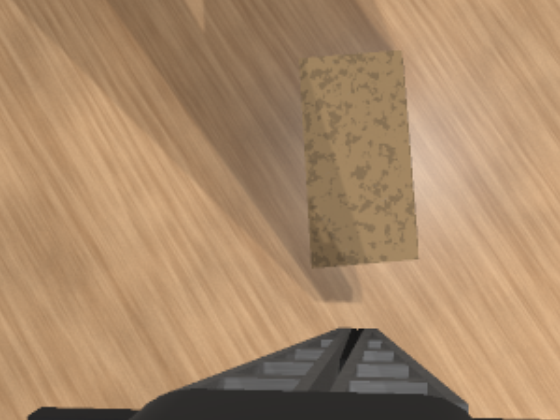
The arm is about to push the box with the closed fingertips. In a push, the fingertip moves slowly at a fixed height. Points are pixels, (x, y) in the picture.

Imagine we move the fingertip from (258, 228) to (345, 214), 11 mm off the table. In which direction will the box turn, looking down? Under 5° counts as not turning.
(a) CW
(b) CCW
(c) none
b
